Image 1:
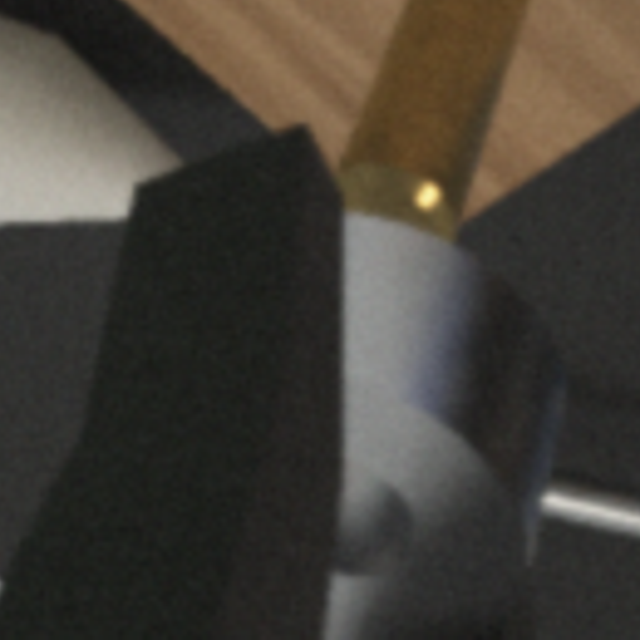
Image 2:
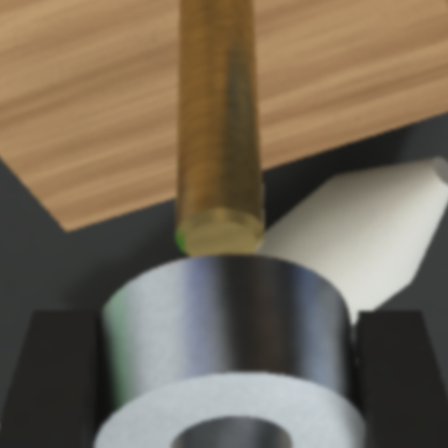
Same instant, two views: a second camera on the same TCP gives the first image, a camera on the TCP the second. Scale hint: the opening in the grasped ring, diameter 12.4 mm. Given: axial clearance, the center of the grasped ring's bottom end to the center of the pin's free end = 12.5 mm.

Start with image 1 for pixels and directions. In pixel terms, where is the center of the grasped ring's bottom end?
(377, 351)
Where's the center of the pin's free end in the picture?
(386, 226)
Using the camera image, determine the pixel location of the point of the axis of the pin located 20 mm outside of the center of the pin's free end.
(310, 437)
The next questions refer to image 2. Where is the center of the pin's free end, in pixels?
(220, 243)
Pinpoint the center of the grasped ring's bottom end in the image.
(223, 327)
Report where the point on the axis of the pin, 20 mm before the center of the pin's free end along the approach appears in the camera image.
(222, 409)
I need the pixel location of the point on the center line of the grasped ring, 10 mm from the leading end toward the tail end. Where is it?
(229, 417)
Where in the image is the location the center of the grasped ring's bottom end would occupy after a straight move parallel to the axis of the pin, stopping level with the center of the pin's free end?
(222, 228)
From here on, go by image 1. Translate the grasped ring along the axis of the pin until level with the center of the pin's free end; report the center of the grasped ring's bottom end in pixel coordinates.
(420, 224)
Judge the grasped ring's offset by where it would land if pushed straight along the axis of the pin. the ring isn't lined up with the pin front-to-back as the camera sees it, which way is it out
forward, toward the camera
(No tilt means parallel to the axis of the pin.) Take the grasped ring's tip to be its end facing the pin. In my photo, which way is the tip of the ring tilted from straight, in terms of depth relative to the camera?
Toward the camera
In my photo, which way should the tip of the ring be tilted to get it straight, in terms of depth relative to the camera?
Away from the camera
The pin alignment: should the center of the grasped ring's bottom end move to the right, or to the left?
Left
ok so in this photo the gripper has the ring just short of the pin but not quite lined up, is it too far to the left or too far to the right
too far to the right
